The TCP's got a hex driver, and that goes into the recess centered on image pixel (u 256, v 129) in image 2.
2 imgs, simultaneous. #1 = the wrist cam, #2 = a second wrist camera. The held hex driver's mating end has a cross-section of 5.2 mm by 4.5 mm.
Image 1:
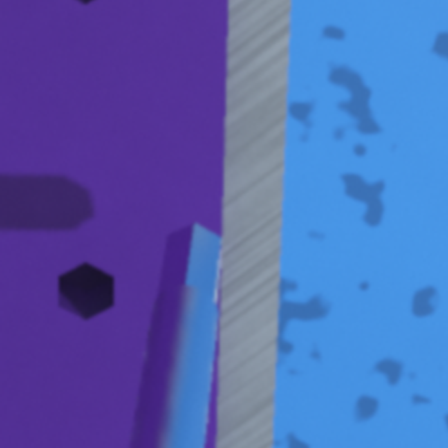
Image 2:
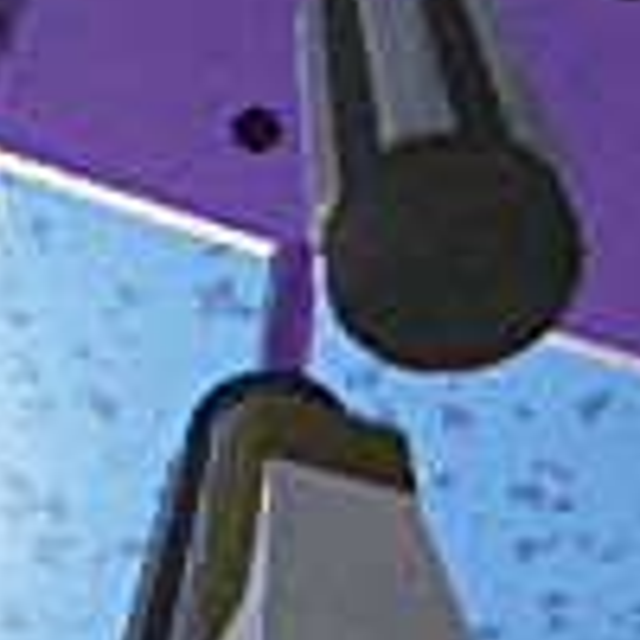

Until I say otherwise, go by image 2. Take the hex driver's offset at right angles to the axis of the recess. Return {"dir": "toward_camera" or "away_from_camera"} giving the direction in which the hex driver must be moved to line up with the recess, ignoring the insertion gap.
{"dir": "toward_camera"}

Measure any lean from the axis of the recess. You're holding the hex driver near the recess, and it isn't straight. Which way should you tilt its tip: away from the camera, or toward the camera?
toward

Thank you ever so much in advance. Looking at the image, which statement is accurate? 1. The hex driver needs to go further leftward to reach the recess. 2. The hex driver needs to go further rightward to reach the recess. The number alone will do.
1

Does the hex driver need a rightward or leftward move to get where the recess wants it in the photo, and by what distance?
Leftward, 4 mm

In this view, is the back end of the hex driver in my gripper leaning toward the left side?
Yes

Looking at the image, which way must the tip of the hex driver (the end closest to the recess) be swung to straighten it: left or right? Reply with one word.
left

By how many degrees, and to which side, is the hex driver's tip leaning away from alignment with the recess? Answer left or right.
3 degrees, right
